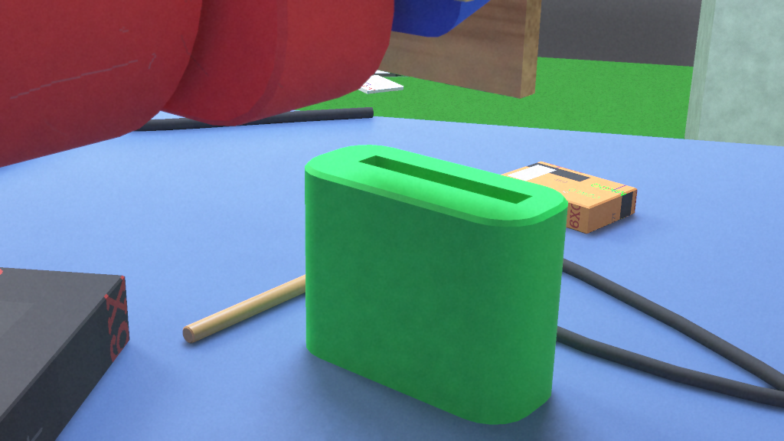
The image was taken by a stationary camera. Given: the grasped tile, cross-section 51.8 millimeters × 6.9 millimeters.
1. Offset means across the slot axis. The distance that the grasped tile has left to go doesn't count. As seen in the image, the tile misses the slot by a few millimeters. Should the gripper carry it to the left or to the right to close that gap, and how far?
To the right, 0.6 mm
